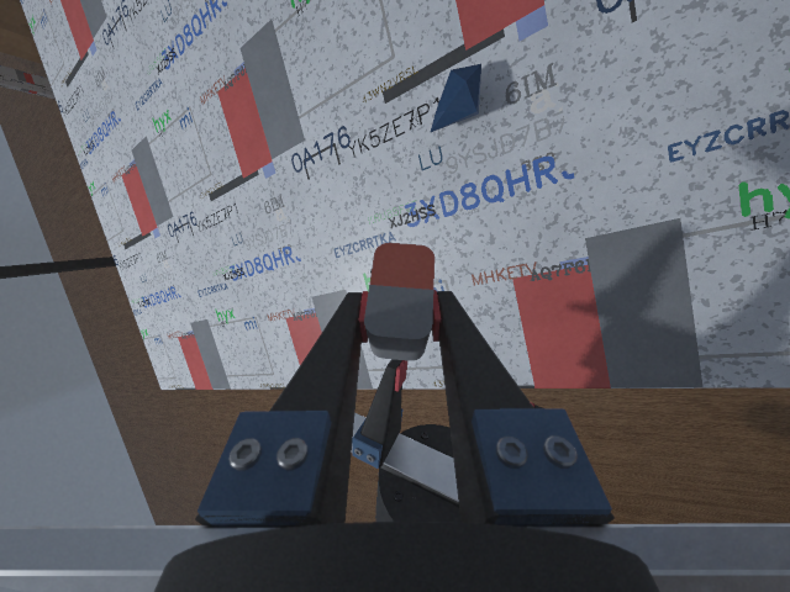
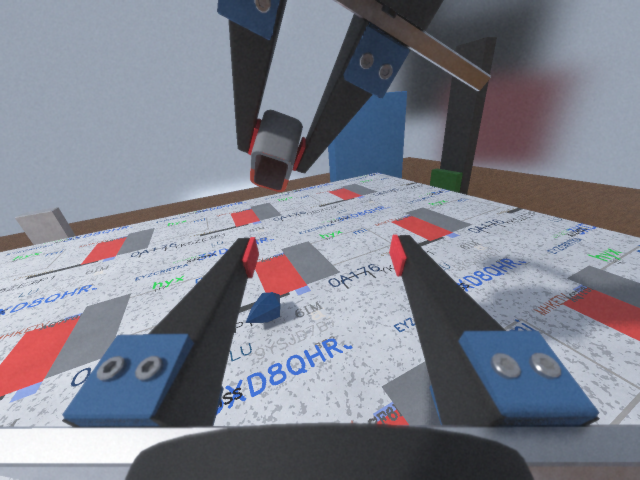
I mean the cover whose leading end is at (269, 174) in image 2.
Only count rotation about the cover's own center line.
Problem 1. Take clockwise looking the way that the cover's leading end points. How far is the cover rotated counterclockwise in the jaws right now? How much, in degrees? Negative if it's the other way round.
-5.7
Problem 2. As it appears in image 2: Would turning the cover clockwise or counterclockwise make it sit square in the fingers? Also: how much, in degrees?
clockwise, 5.7 deg
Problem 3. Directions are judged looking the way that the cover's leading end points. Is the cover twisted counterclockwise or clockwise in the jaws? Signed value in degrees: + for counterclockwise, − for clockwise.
-5.7
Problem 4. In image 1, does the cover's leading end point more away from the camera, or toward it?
away
